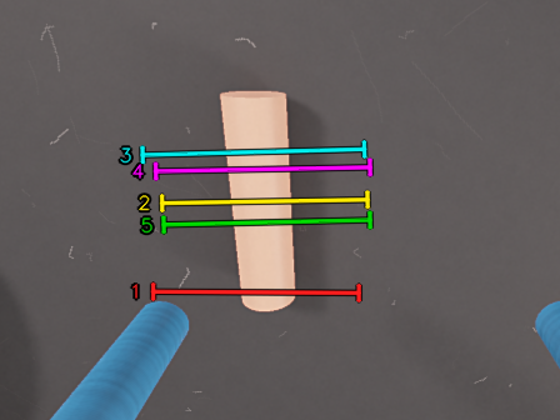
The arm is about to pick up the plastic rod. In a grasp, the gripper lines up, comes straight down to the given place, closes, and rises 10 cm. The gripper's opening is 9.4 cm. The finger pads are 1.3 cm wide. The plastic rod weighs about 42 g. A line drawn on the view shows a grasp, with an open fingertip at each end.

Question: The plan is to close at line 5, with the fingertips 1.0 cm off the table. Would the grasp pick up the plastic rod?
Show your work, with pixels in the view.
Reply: Open fingertips: (163, 224) and (370, 220)
Way in: clear.
The fingers overlap it by 1.5 cm from their tips.
Width at the pads: 2.4 cm
Once gripped, the pads press on it head-on.
Weight: about 42 g
Center of mass: (262, 205), 0.9 cm horizontally from the middle of where it's gripped
The pads can hold that.
Answer: Yes
